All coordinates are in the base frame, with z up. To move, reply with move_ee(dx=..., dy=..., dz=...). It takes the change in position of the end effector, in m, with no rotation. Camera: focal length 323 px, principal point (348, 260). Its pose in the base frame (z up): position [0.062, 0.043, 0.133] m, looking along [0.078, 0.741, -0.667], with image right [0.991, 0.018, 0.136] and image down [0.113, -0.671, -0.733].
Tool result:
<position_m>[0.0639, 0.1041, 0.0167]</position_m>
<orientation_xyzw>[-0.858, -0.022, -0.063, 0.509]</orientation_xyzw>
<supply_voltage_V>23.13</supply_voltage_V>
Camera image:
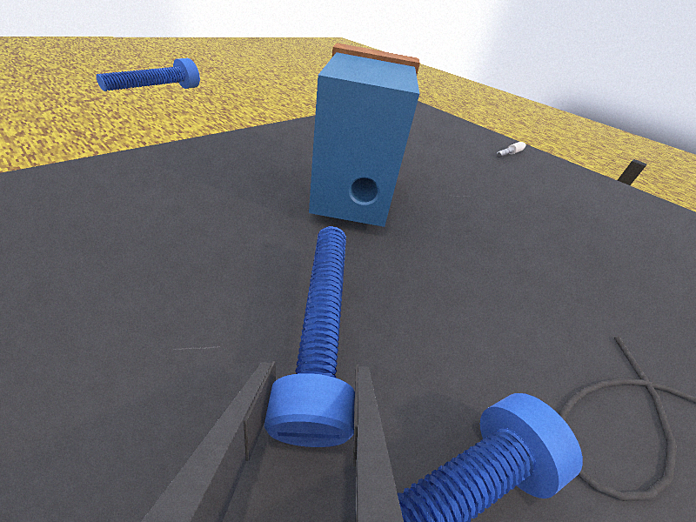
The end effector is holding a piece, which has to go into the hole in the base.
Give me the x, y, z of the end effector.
[0.0639, 0.1041, 0.0167]
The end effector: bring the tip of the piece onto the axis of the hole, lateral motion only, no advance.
move_ee(dx=0.0131, dy=-0.0013, dz=0.0095)
